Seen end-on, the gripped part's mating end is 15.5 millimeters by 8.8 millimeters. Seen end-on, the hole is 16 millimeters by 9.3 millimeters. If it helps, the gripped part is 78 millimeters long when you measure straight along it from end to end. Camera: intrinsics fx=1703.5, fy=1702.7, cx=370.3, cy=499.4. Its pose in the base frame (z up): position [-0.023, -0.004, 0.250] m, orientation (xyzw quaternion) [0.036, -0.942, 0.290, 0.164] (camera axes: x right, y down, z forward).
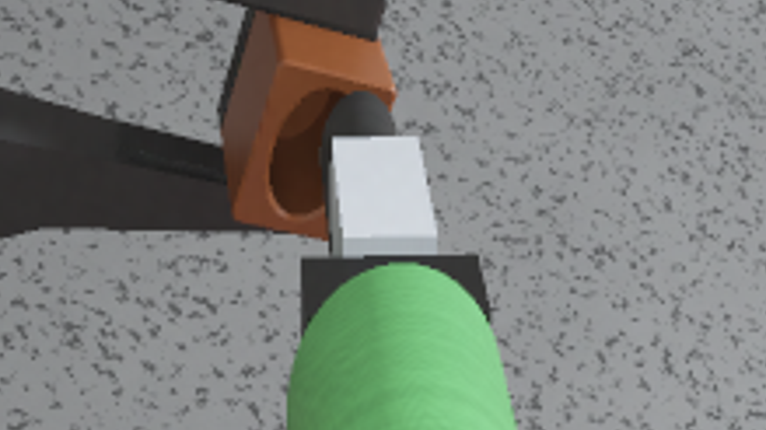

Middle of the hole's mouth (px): [313, 156]
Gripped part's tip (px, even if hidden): [359, 151]
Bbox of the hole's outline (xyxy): [269, 92, 357, 217]
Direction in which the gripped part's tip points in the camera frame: [-0.07, -0.62, 0.78]
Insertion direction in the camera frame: [-0.13, -0.62, 0.78]
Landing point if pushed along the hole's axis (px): [356, 141]
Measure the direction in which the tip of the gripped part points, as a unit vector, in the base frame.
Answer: [-0.06, -0.95, -0.30]
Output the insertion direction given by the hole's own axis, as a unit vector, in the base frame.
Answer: [0.00, -0.95, -0.32]
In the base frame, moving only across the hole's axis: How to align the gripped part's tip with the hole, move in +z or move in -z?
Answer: -z
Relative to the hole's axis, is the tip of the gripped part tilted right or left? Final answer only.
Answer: Right
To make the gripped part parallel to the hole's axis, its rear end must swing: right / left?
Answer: Right
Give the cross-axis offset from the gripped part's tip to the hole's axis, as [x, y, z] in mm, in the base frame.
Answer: [4.2, 1.0, -2.9]
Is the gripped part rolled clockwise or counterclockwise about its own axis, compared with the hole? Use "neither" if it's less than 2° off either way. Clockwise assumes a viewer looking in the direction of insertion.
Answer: Counterclockwise
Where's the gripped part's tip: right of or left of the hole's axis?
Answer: Right
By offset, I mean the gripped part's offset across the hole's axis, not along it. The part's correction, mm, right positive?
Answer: -5 mm
